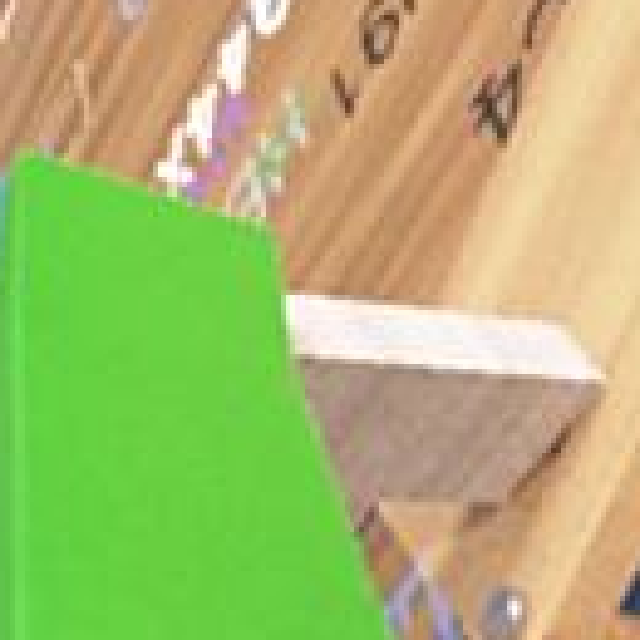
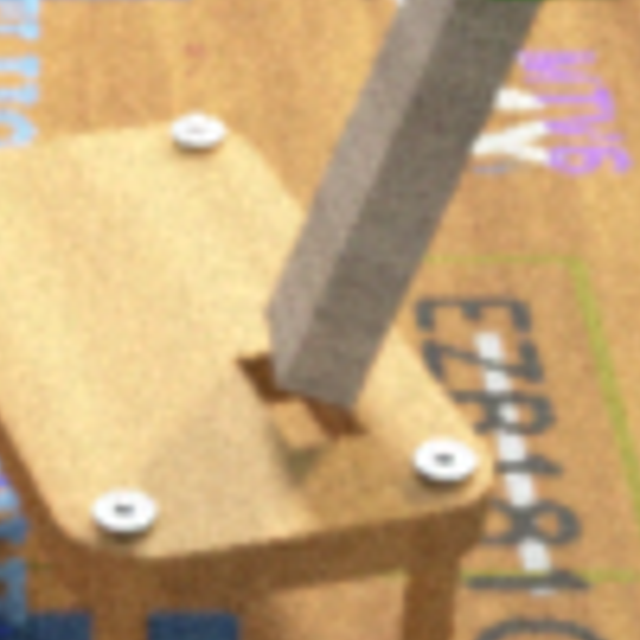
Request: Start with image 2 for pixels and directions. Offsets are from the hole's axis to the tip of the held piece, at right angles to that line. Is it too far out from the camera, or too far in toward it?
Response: Too far out from the camera, 2 mm.
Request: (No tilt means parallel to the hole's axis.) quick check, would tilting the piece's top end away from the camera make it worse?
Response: yes
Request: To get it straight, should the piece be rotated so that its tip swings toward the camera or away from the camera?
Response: Away from the camera
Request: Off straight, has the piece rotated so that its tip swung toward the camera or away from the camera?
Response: Toward the camera
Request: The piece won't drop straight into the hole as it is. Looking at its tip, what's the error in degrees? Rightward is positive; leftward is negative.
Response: -19.0°
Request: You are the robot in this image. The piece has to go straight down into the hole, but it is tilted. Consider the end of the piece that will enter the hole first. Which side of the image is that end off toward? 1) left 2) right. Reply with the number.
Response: 1
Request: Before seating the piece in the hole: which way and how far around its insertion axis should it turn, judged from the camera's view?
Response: counterclockwise 15.5°
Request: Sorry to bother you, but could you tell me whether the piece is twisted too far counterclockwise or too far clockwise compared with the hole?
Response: Clockwise
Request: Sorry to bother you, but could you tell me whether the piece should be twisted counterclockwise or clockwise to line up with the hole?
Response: Counterclockwise
